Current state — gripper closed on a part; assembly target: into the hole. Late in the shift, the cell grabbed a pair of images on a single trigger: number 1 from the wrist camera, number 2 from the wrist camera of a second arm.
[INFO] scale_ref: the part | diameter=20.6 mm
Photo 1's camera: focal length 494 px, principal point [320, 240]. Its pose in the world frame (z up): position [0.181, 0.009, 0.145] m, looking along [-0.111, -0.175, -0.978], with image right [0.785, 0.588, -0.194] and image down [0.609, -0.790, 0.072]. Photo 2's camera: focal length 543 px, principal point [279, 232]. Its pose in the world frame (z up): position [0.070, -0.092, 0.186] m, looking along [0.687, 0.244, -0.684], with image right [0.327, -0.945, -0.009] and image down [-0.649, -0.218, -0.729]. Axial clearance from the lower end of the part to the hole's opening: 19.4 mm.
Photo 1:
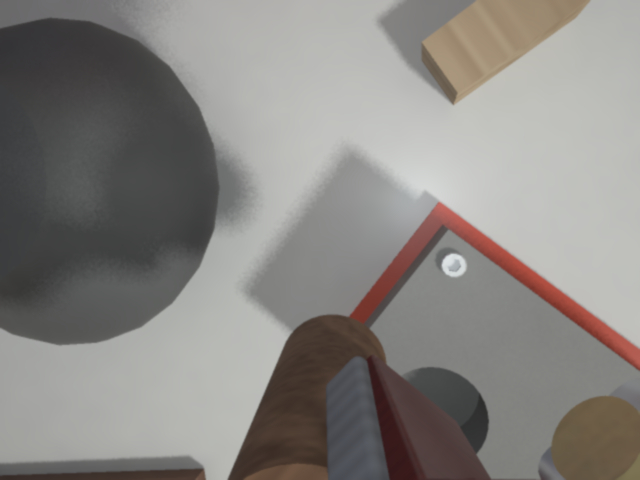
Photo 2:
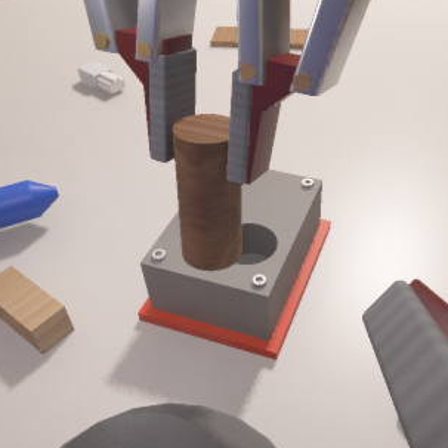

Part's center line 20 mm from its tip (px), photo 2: [210, 203]
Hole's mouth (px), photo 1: [433, 418]
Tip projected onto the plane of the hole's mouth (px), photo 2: [216, 288]
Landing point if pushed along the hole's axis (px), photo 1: [347, 338]
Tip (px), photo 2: [211, 252]
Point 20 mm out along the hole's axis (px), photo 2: [245, 205]
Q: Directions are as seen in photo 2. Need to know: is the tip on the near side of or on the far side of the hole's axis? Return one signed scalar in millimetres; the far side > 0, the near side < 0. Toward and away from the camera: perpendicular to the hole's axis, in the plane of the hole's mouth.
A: -22.5
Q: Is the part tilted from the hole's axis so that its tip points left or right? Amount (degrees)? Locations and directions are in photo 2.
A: 4° left
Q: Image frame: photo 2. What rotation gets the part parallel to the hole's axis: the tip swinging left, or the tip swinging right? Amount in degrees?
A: 4° right
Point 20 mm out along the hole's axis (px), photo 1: [436, 464]
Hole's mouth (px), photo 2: [248, 243]
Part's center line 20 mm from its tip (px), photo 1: [325, 418]
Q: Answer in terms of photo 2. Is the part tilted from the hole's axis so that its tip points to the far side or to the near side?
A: Near side
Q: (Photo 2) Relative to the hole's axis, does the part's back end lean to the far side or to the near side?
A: Far side
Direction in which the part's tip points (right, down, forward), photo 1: [0.09, -0.16, 0.98]
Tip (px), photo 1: [333, 365]
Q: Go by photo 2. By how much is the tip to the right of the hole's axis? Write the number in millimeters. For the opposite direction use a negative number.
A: -13.7
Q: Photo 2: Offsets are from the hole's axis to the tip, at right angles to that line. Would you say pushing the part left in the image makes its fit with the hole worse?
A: Yes
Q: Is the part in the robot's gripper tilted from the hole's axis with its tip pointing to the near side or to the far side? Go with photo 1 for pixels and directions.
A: Near side
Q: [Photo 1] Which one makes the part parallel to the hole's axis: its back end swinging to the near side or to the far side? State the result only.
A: Near side
